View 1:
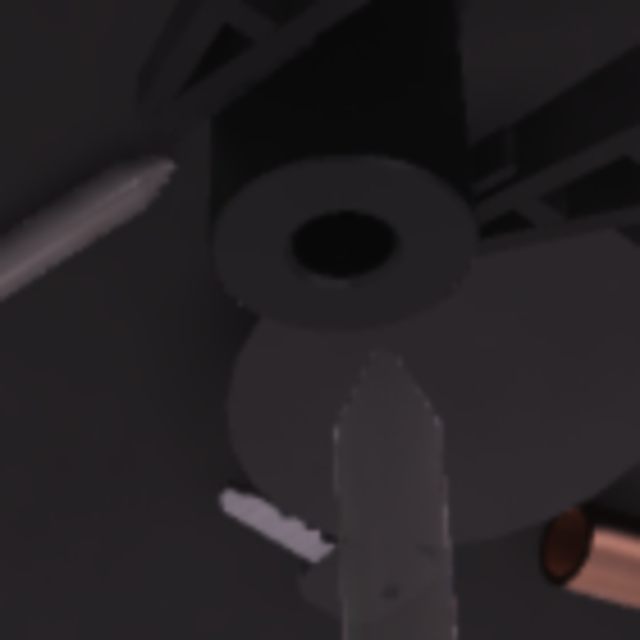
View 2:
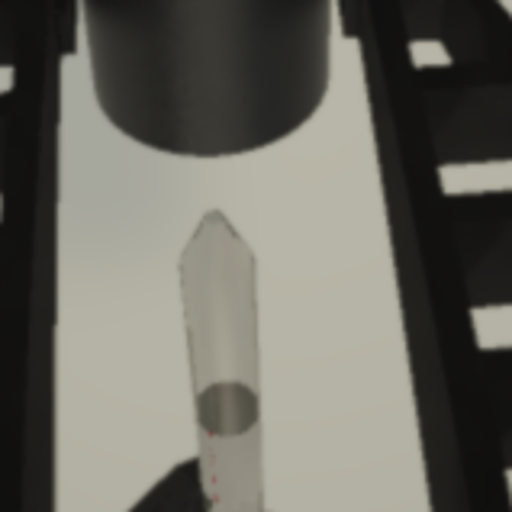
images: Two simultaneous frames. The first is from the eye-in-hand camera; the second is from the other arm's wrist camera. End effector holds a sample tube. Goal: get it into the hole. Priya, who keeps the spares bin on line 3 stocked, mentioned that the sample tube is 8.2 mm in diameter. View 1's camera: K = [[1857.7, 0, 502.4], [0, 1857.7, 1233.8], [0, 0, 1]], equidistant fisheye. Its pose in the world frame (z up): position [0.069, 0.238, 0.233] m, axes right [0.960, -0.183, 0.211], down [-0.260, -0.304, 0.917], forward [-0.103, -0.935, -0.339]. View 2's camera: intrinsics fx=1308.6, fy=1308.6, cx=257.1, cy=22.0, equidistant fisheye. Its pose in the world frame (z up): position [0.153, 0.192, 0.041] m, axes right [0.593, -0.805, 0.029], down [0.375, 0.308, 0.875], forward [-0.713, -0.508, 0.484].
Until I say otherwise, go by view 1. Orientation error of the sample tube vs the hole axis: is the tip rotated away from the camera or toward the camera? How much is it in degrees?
0°
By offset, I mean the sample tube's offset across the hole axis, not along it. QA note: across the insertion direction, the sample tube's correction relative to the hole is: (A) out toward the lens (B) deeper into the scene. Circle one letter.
B
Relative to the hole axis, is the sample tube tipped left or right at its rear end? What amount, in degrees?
0°
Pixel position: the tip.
(383, 357)
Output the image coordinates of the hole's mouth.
(343, 250)
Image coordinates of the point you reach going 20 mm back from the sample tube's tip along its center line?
(395, 562)
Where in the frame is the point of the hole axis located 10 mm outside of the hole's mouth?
(347, 337)
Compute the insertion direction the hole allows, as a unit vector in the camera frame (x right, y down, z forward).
[-0.07, -0.97, 0.21]
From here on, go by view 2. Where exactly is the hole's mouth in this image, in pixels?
(211, 75)
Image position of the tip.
(213, 216)
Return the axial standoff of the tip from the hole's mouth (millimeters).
15.5 mm
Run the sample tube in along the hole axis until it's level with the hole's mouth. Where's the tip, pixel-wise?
(206, 107)
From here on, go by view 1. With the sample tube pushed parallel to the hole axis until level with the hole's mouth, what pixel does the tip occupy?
(375, 220)
